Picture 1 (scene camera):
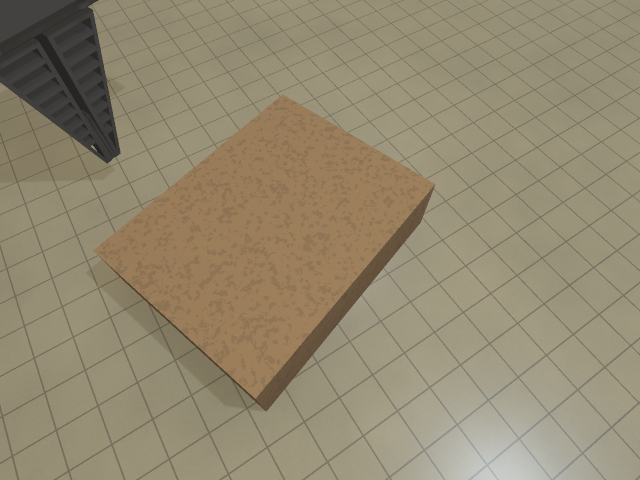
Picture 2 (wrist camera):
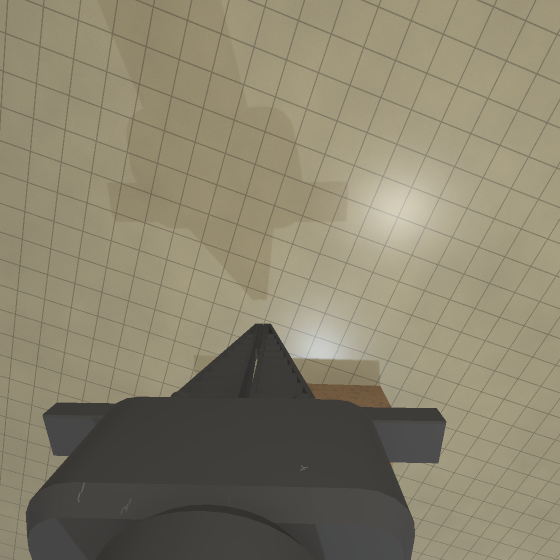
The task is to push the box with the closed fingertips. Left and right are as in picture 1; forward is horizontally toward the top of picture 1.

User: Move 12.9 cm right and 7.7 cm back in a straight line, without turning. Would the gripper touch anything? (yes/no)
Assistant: yes
